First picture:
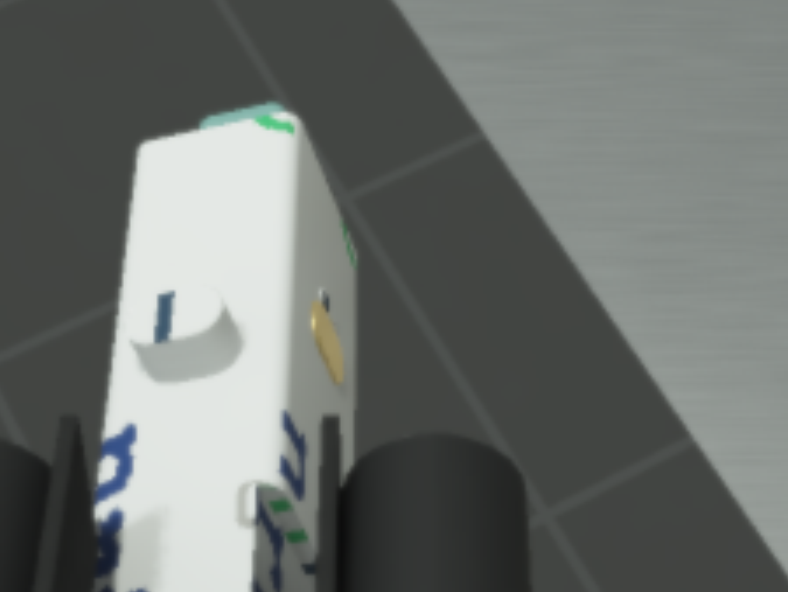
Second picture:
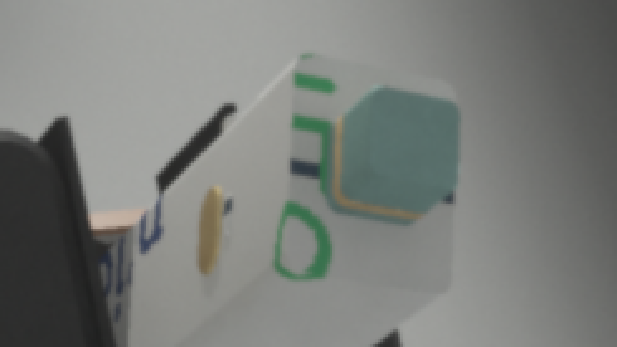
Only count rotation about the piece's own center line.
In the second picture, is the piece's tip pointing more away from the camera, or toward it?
Toward
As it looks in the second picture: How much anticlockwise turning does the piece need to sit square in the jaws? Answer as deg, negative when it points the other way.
16
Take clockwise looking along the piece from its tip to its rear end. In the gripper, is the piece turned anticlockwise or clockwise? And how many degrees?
Clockwise, 16 deg
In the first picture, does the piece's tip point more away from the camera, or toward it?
Away
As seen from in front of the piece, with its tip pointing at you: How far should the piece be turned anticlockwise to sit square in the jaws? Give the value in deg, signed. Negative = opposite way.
16
